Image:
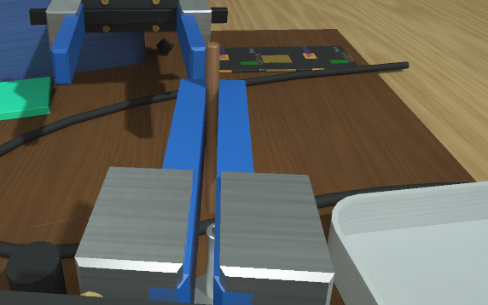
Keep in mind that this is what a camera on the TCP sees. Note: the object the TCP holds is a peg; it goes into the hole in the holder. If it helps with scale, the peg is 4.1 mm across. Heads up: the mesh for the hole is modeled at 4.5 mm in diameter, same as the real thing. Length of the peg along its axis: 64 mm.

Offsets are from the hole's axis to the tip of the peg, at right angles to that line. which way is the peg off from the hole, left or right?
left
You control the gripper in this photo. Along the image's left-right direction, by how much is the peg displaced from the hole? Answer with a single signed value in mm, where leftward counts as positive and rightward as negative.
+2.2 mm
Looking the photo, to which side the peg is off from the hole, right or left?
Left
